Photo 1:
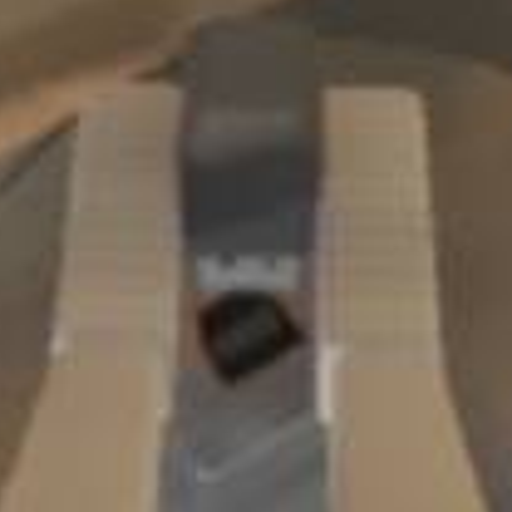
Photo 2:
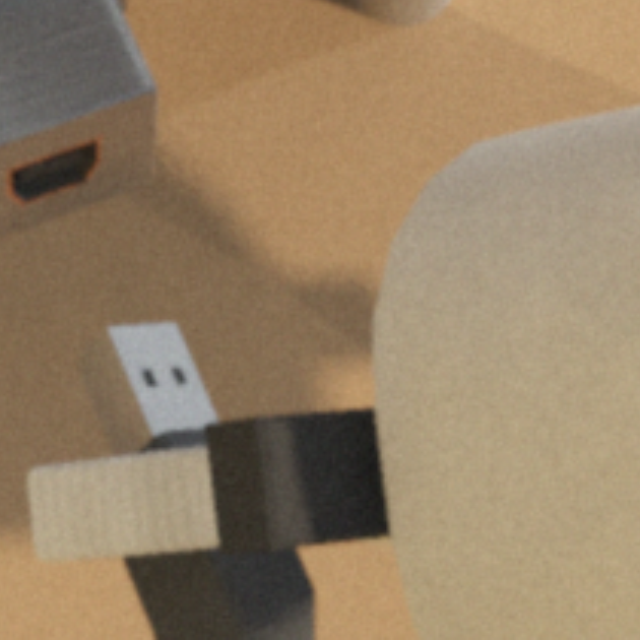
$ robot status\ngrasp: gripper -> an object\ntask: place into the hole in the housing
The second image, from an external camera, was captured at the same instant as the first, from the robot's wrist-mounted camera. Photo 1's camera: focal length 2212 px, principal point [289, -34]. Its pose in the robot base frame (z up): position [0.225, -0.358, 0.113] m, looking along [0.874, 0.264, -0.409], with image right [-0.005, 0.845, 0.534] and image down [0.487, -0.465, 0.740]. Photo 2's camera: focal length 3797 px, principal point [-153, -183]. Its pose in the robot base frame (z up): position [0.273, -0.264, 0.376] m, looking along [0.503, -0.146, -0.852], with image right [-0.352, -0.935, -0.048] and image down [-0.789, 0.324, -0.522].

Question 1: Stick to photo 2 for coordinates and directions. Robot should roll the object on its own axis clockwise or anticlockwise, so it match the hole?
anticlockwise
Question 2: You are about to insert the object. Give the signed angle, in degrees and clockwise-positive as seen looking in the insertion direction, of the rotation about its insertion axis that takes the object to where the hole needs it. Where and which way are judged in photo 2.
-32.9°
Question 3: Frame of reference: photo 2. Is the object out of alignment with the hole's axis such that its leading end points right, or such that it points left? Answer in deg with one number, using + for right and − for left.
1.0
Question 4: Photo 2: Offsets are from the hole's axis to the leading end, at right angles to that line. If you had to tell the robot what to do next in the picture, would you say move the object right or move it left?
I'd say move it right.
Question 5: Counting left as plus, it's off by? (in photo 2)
0.8 mm
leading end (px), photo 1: [248, 249]
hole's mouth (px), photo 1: [244, 330]
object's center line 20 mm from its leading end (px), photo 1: [251, 149]
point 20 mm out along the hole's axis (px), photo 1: [243, 248]
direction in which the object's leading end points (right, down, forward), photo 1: [-0.02, 0.50, 0.87]
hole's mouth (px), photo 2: [54, 173]
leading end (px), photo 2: [120, 343]
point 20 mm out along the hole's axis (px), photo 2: [135, 356]
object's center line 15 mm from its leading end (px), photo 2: [181, 487]
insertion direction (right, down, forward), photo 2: [-0.35, -0.79, 0.50]
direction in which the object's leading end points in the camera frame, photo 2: [-0.33, -0.80, 0.51]
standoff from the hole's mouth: 0.0182 m
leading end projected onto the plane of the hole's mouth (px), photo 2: [46, 177]
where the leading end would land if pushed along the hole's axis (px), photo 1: [250, 323]
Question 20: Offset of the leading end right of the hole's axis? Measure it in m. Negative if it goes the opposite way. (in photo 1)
0.0005
